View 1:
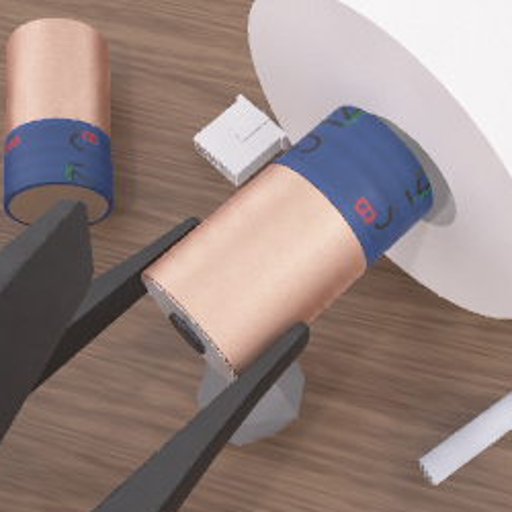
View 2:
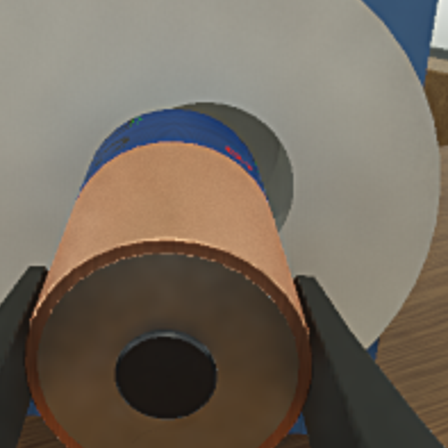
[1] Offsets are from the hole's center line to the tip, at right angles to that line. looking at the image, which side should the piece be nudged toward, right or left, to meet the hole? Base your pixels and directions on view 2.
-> right

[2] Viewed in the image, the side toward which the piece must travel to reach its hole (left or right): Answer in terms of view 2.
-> Right

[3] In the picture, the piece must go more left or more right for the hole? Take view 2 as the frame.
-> More right

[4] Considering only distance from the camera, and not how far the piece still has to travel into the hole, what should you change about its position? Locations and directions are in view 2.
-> Move it closer to the camera

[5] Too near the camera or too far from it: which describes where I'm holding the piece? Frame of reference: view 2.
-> Too far from it.

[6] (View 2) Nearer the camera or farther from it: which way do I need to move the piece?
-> Nearer the camera.
